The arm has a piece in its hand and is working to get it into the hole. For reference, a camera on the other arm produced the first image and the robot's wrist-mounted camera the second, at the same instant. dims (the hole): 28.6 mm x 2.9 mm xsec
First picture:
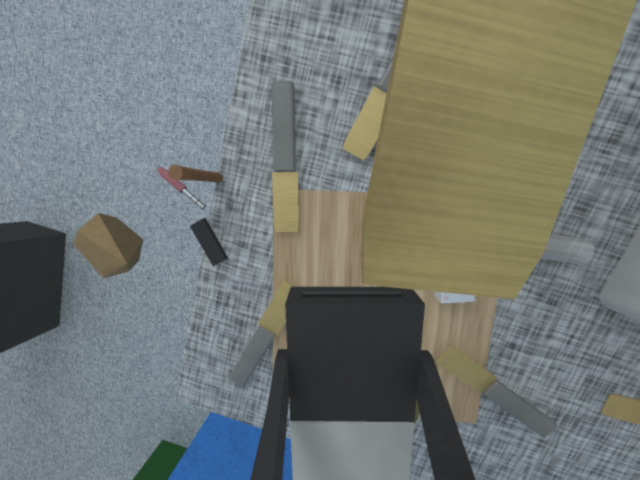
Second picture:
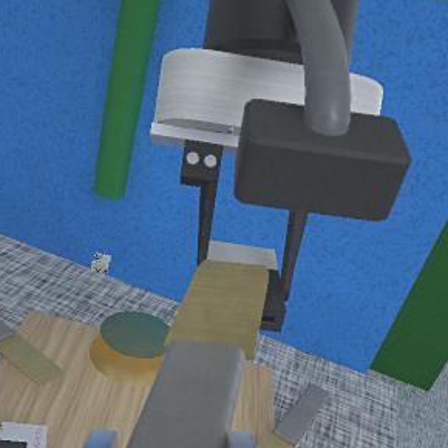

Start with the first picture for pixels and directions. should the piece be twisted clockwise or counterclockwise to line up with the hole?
clockwise
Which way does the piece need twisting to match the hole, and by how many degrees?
Clockwise, 7°
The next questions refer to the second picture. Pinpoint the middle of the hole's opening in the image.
(242, 316)
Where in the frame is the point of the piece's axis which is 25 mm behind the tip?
(226, 293)
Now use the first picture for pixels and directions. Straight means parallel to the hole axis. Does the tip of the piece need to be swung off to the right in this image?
Yes.
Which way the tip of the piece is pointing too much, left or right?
It points too much to the left.
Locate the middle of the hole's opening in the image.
(352, 294)
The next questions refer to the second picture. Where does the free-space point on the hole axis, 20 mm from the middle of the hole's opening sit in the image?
(243, 341)
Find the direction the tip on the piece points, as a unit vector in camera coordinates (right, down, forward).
[0.18, -0.49, 0.85]
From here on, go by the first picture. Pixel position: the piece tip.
(440, 291)
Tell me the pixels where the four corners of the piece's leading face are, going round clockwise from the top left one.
(363, 282), (509, 296), (513, 299), (365, 284)
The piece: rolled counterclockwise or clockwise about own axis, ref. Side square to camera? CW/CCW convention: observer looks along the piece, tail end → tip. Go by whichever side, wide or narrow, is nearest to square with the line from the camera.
Counterclockwise
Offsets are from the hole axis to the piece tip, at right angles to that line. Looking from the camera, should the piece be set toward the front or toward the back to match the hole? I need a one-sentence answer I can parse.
It should be set toward the back.
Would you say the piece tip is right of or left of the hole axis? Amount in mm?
17 mm right
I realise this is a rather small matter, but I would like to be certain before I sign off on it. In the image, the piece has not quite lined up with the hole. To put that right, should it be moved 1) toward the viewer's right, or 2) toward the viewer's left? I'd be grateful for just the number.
2
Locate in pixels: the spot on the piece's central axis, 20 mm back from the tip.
(480, 150)
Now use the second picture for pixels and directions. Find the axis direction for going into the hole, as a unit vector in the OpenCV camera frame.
[0.03, -0.52, 0.85]
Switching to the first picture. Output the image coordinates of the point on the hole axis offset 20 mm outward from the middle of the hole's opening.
(353, 226)
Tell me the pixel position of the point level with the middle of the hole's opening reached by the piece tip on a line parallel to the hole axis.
(431, 383)
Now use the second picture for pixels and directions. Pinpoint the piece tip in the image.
(235, 263)
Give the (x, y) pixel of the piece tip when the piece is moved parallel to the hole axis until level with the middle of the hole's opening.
(234, 245)
